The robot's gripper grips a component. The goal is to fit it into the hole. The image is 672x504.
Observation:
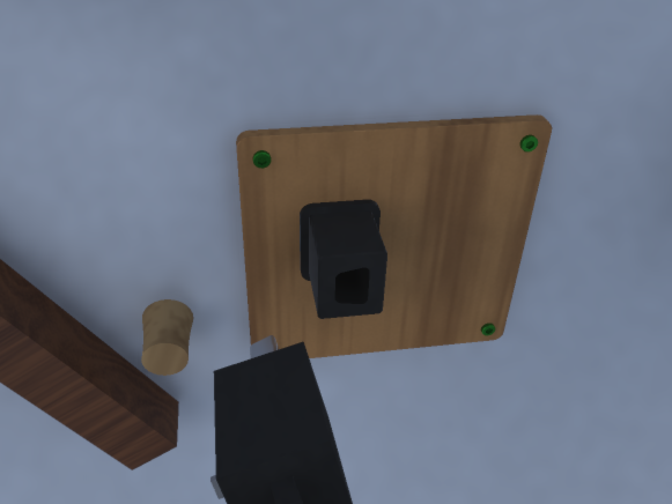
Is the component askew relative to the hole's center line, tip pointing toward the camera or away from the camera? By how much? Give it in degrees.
Away, 13°

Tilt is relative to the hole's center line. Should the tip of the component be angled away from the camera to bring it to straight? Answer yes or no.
no

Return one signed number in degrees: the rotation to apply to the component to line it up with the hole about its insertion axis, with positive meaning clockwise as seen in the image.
14

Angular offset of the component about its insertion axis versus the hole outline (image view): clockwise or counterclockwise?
counterclockwise

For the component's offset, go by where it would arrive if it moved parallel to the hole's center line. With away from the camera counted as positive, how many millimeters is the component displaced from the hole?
15 mm

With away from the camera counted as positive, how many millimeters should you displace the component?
-15 mm

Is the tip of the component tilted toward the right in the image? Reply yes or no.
no

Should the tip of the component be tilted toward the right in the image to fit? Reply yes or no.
yes

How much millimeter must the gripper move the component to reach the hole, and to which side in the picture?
22 mm to the right

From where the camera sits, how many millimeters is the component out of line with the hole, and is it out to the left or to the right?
22 mm, to the left
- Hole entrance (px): (352, 287)
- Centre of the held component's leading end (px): (266, 354)
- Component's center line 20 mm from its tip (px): (274, 405)
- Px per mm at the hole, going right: 4.4
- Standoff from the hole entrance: 0.1 cm
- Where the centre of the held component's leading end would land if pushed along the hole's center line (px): (265, 350)
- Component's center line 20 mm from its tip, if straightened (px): (273, 422)
